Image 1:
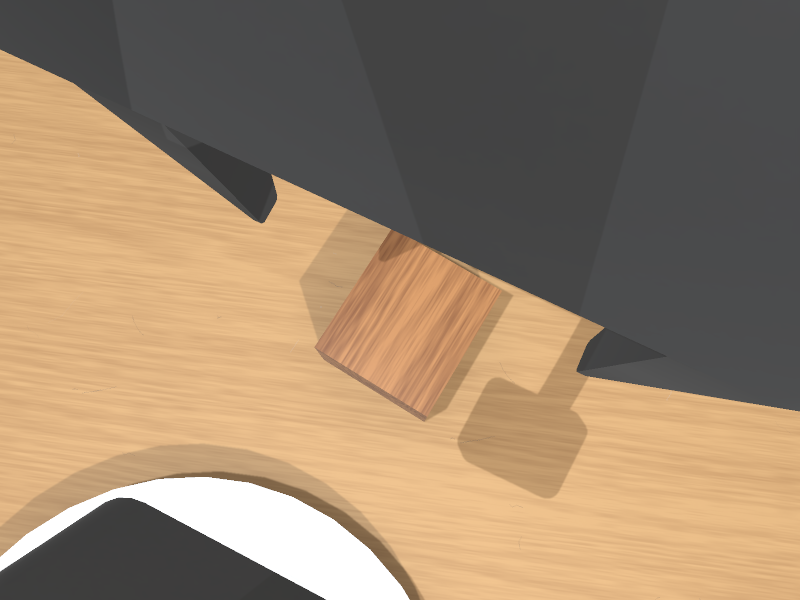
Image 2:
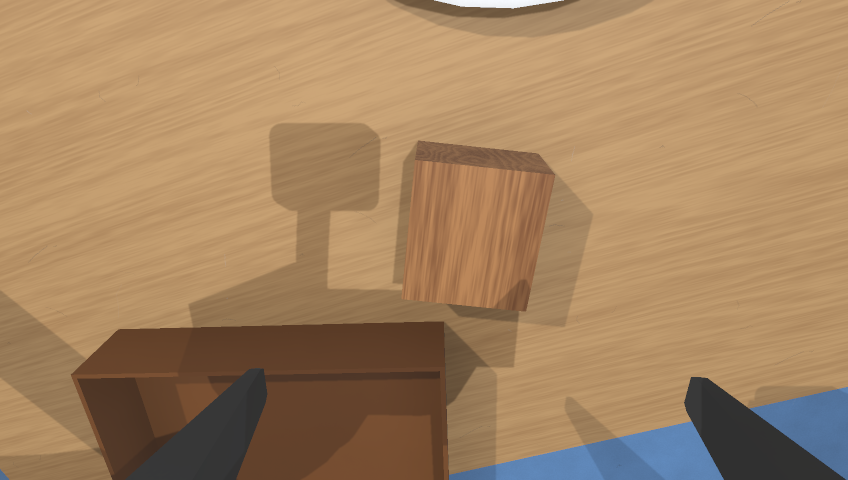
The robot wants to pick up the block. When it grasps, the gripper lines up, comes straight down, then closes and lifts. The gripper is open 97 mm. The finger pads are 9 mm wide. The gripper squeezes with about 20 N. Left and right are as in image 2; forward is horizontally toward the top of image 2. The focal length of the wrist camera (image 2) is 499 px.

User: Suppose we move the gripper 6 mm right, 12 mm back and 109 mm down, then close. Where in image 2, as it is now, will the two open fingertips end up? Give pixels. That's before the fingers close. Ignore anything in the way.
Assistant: [359, 241] and [579, 244]

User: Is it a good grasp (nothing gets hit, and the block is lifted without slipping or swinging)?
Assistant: No
